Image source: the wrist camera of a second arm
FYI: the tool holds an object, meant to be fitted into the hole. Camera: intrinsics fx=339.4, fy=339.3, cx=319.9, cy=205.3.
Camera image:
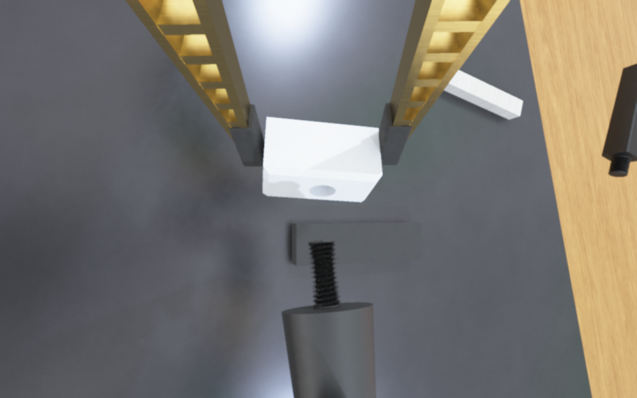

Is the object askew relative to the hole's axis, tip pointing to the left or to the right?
Left
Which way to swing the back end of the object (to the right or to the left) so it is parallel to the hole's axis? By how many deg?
5 degrees left
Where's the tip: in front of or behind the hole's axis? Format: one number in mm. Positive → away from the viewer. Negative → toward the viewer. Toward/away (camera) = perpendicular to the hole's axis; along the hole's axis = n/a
-12.6
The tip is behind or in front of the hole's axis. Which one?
In front
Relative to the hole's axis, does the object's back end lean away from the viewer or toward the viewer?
Away
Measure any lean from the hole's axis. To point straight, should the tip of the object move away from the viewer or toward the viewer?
away
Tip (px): (321, 241)
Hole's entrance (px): (322, 191)
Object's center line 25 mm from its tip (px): (327, 315)
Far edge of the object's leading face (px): (321, 242)
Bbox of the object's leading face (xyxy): [308, 239, 334, 243]
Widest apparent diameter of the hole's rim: 27 px
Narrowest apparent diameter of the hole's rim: 12 px
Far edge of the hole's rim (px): (322, 196)
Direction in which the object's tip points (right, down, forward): [-0.09, -0.98, 0.20]
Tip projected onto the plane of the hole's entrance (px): (321, 177)
